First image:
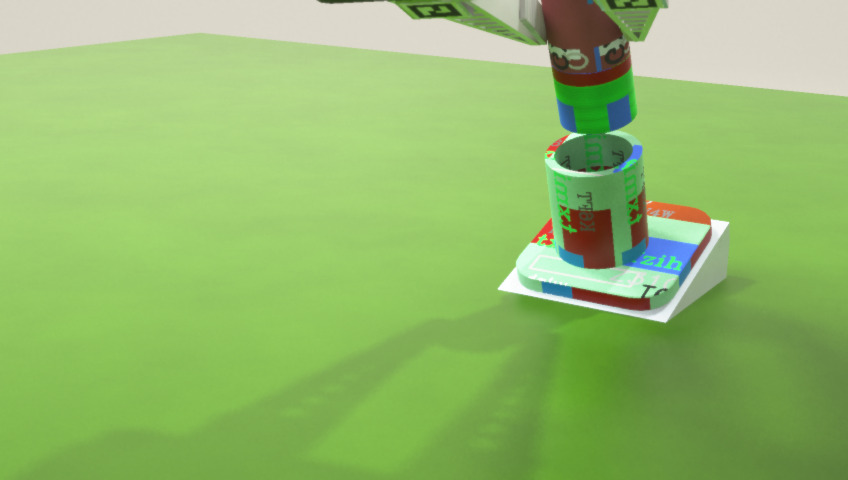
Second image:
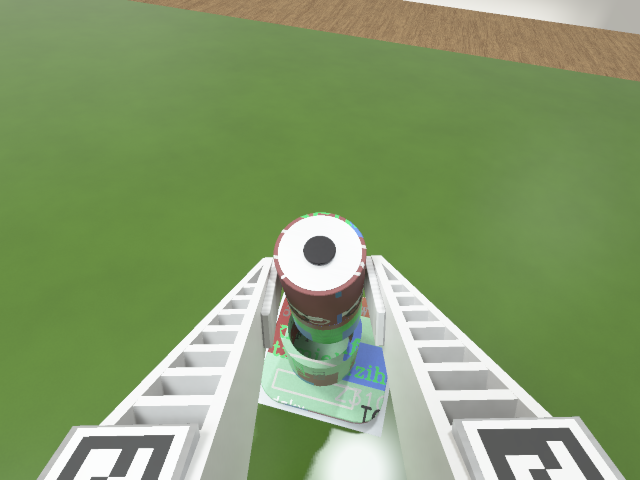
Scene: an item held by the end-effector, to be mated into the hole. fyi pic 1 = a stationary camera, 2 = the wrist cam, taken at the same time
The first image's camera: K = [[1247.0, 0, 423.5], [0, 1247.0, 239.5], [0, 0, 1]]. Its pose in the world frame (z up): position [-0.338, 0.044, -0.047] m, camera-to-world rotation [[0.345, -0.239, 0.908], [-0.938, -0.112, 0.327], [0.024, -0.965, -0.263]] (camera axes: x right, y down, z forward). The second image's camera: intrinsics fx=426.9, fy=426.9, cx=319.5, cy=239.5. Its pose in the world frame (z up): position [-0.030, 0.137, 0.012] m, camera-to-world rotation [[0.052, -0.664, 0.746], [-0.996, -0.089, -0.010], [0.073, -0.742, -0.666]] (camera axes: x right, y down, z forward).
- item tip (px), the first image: [598, 116]
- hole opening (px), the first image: [593, 152]
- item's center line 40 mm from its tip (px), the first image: [583, 6]
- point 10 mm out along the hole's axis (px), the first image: [590, 126]
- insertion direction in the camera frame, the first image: [0.15, 0.83, 0.53]
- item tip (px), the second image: [326, 310]
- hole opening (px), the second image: [320, 326]
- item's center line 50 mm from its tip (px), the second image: [319, 251]
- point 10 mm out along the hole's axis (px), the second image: [320, 318]
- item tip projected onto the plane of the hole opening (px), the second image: [326, 320]
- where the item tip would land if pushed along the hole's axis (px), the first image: [601, 148]
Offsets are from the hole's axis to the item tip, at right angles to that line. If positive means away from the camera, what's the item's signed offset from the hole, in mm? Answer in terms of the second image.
+3 mm
